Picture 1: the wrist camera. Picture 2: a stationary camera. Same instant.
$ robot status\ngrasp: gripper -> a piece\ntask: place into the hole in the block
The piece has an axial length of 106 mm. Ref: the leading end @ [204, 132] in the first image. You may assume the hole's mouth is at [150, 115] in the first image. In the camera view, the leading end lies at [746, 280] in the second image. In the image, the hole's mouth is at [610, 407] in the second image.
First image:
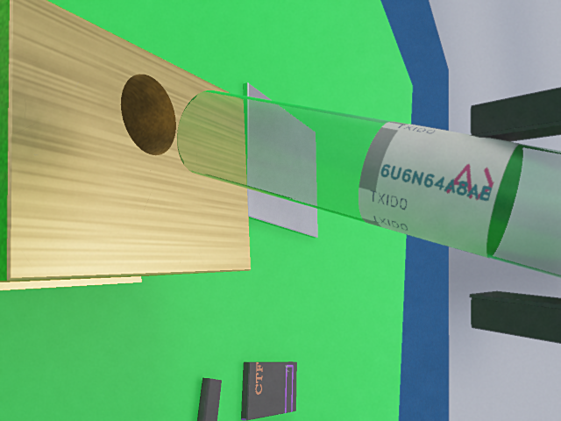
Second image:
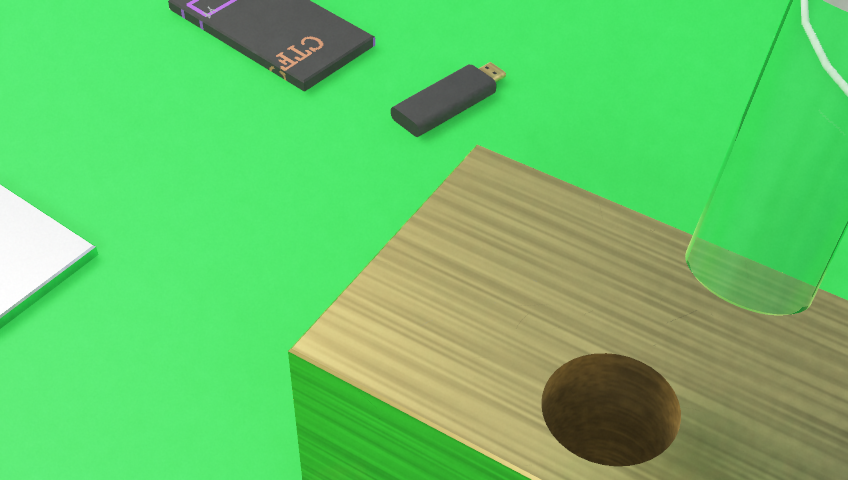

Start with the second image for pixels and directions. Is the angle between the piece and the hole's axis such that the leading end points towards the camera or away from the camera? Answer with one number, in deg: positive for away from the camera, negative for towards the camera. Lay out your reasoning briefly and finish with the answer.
If it were straight, the piece would be seen about 44° from end-on
It's seen about 64° from end-on
Its tail end leans 64 - 44 = 20° away from the camera, so its leading end points towards the camera
So: -20
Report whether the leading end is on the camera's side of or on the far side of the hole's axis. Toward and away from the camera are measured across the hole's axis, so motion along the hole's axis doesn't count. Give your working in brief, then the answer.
The second image: leading end at [746, 280], hole at [610, 407]
The first image: leading end at [204, 132], hole at [150, 115]
Let g be the gap along the axis, d the offset away from the second image's camera, and s the offset to the right in the second image
s ≈ 18.1 mm
In the second image it looks 26.6 mm out along the axis: 0.61 g + 0.79 d - 0.05 s = 26.6
In the first image it looks 12.7 mm out along the axis: 0.78 g - 0.09 d - 0.62 s = 12.7
Solving: g = 31.8 mm, d = 10.2 mm
So: Far side
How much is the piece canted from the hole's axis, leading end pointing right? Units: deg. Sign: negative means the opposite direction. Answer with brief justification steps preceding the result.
Leading end at [746, 280]
30 mm back along its center line: [813, 129]
If it were straight, that would be at [783, 153]
The difference has a component of 25.6 px right
At about 6.46 px/mm, that's 25.6 / 6.46 = 4.0 mm
Its tail end leans asin(4.0 / 30) = 8° that way, so its leading end points left
So: -8
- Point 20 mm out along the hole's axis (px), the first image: [200, 103]
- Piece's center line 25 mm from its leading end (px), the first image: [280, 149]
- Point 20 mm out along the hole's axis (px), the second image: [624, 341]
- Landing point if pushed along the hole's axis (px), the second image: [714, 390]
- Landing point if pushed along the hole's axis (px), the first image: [117, 149]
